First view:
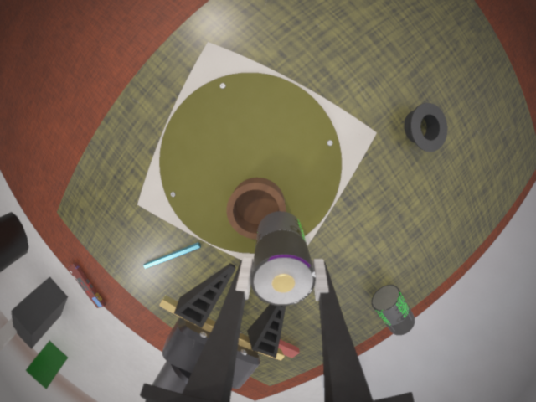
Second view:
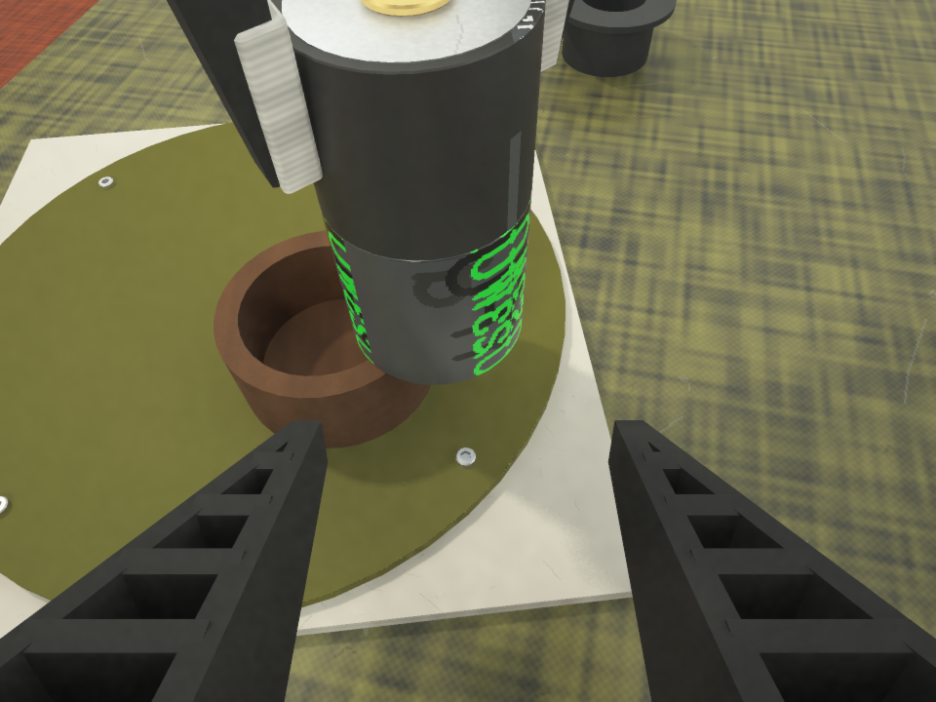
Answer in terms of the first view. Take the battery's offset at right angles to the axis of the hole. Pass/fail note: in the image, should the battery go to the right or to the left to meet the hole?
To the left
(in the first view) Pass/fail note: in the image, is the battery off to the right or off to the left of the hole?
Off to the right
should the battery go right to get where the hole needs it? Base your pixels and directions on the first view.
no
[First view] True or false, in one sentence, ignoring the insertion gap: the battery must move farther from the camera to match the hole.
False, it must not move farther from the camera.
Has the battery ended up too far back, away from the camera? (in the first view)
Yes
